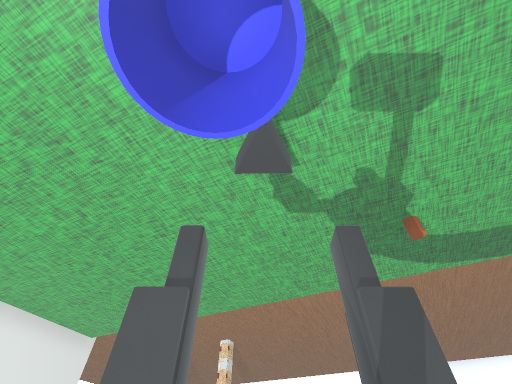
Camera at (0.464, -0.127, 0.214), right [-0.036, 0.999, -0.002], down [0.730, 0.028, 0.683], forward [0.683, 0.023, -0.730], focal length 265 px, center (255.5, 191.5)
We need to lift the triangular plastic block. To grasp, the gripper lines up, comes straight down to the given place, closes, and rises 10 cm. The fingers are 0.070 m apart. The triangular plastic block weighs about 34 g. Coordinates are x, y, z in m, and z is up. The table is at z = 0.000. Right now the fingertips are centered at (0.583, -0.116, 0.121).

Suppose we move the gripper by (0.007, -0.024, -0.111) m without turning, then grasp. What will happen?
A finger hits the triangular plastic block on the way in.

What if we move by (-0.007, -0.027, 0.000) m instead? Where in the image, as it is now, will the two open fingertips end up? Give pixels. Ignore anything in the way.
(155, 225) and (285, 225)

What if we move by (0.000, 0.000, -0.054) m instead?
(217, 174) and (316, 173)

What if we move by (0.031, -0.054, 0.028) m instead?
(107, 307) and (233, 307)

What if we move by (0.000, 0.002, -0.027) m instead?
(216, 200) and (326, 200)
